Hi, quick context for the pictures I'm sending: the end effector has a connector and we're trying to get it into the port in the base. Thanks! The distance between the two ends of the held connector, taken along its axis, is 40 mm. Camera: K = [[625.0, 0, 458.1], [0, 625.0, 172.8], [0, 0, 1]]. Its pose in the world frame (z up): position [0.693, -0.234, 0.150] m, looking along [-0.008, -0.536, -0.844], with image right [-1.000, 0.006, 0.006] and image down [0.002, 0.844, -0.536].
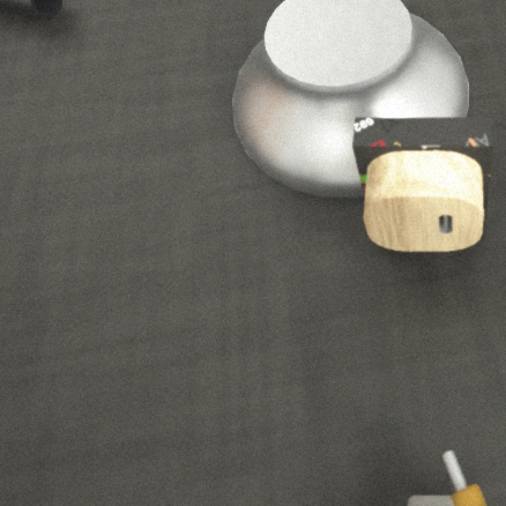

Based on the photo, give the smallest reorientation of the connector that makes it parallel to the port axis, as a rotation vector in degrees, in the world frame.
[-3, 0, -23]
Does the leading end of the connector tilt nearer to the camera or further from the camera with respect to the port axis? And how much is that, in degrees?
Further, 4°
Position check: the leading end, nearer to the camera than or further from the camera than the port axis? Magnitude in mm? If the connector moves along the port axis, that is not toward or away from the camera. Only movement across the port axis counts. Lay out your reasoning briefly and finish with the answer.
Leading end at x=447, y=455, port at x=445, y=224
Gap along the axis ≈ 45.3 mm
Pushed straight in, it lands at x=447, y=235
Its miss has a component of 10.8 px further from the camera
Scale that way ≈ 2.1 px/mm
Offset = 10.8 / 2.1 = 5.1 mm
Answer: Further, 5.1 mm
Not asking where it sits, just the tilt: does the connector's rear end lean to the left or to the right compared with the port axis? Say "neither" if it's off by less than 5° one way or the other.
Right
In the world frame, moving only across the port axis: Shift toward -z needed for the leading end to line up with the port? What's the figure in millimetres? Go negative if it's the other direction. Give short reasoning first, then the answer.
Move to the right ≈ -0.5 mm, along [-1.00, 0.00, -0.01]
Move further from the camera ≈ -5.1 mm, along [0.01, 0.00, -1.00]
z: -0.5 × -0.01 + -5.1 × -1.0 = 5.1 mm
Answer: -5.1
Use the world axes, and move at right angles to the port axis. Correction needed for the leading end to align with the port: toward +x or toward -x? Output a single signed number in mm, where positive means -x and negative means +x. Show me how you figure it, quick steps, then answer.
Move to the right ≈ -0.5 mm, along [-1.00, 0.00, -0.01]
Move further from the camera ≈ -5.1 mm, along [0.01, 0.00, -1.00]
x: -0.5 × -1.0 + -5.1 × 0.01 = 0.4 mm
Answer: -0.4
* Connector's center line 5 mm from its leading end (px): x=458, y=483
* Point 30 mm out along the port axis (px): x=444, y=364
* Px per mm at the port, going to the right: 4.6
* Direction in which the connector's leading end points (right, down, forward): [-0.40, -0.74, 0.54]
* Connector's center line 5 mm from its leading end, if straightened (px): x=447, y=486
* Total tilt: 24°
